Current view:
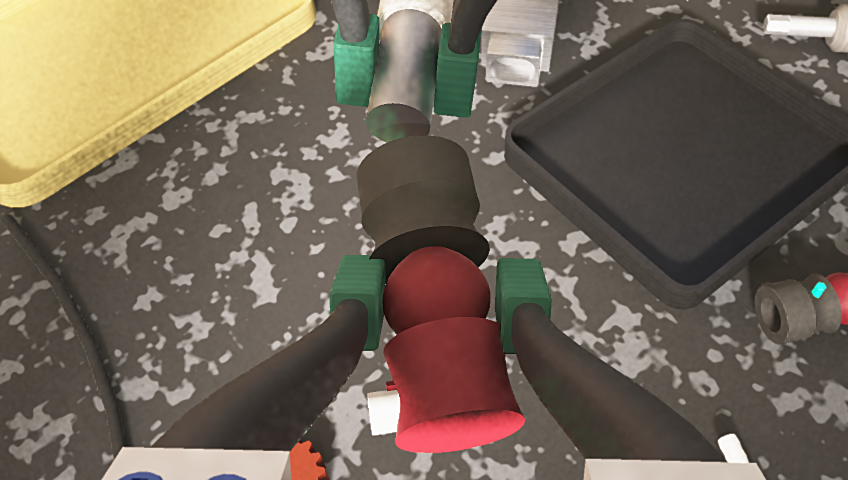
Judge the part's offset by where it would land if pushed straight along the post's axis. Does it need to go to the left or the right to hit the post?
left
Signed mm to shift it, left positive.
4.3 mm
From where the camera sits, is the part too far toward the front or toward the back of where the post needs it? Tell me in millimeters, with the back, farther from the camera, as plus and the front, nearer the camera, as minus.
+2.9 mm
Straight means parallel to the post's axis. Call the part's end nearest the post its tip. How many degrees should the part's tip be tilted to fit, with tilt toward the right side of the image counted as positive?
15°
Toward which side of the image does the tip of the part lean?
Left
